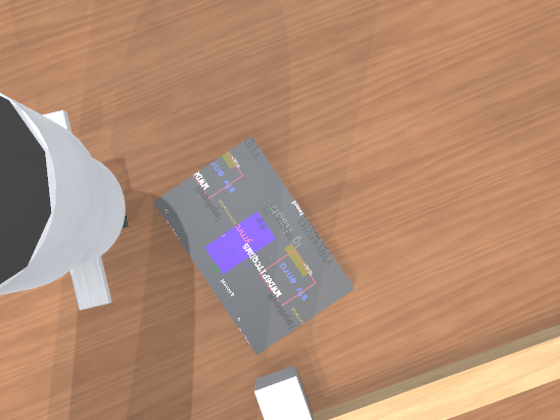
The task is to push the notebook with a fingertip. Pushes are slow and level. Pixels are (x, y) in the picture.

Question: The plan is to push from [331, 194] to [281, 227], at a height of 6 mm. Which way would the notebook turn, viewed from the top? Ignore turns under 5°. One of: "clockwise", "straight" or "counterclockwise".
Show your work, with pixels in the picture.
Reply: In the picture, it goes mostly left.
The center of mass is at [254, 245].
The push's line passes through the center of mass.
Pushing left, through the center of mass, slides it with almost no turn.
Answer: straight
